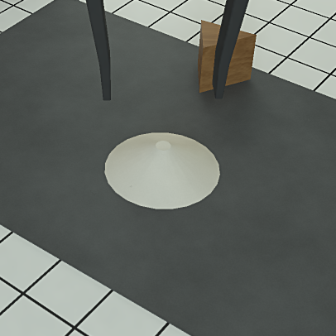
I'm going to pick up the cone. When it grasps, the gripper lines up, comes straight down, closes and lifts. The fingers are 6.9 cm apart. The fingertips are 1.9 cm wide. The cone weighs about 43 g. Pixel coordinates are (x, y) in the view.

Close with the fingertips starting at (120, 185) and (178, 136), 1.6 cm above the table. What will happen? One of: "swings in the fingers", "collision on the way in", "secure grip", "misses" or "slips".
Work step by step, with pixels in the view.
Way in: clear.
The fingers overlap it by 0.6 cm from their tips.
They meet a corner or a slope.
That's too steep for friction to hold.
Answer: slips
